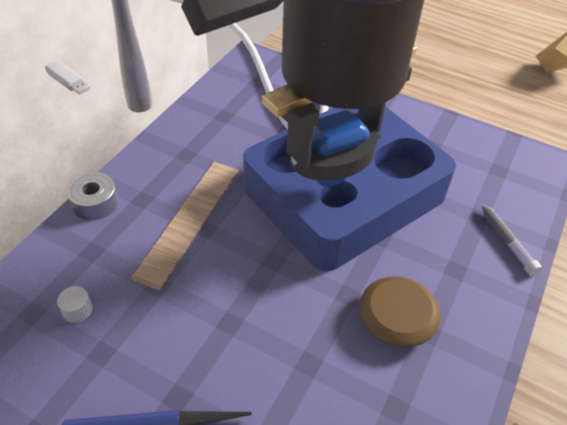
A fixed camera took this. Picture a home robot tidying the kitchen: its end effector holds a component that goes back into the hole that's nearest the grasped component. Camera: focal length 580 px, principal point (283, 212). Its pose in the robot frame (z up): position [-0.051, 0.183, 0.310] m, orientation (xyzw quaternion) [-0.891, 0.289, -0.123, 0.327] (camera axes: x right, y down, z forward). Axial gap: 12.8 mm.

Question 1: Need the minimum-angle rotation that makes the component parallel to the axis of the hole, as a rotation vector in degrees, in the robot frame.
[0, 1, 0]
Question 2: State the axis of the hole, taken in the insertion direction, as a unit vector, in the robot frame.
[0.00, 0.00, -1.00]
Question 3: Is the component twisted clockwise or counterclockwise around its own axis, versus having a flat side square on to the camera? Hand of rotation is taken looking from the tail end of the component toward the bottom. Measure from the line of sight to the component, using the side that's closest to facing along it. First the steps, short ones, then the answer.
Across its bottom, its midline runs from (317, 182) to (343, 173)
Square to the camera, that would run from (316, 175) to (345, 179)
So it's rolled about 35° counterclockwise
So: Counterclockwise
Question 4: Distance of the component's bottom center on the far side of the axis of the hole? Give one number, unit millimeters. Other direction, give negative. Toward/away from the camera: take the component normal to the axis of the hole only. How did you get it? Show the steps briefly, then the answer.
Bottom at (330, 177), hole at (338, 194)
Gap along the axis ≈ 12.8 mm
Pushed straight in, it lands at (329, 190)
Its miss has a component of 2.1 px farther from the camera
Scale that way ≈ 1.05 px/mm
Offset = 2.1 / 1.05 = 2.0 mm
So: 2.0
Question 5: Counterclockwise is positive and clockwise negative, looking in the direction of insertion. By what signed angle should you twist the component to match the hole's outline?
+10°
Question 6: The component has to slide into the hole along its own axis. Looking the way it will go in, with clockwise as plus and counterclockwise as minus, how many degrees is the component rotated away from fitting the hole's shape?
+10°
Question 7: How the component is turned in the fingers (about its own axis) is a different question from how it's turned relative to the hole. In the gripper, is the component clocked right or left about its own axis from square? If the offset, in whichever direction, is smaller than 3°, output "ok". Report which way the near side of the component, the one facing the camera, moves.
Left
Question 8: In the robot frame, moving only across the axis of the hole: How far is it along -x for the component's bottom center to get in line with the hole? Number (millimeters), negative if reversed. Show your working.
Move right ≈ 6.7 mm, along [0.70, -0.72, 0.00]
Move farther from the camera ≈ -2.0 mm, along [0.72, 0.70, 0.00]
x: 6.7 × 0.7 + -2.0 × 0.72 = 3.2 mm
So: -3.2
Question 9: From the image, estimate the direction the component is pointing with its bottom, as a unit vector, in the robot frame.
[0.01, 0.00, -1.00]
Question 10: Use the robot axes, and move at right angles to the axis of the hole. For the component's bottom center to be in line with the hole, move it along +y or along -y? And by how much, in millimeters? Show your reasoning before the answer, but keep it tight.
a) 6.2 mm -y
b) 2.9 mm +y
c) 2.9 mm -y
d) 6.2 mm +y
Move right ≈ 6.7 mm, along [0.70, -0.72, 0.00]
Move farther from the camera ≈ -2.0 mm, along [0.72, 0.70, 0.00]
y: 6.7 × -0.72 + -2.0 × 0.7 = -6.2 mm
So: a
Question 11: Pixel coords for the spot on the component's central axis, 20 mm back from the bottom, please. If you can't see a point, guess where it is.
(333, 156)
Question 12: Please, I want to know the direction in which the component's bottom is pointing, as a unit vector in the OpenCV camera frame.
[-0.02, 0.65, 0.76]
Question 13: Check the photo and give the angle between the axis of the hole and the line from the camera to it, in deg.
43
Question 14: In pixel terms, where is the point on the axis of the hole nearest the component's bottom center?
(340, 181)
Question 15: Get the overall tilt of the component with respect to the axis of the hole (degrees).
1
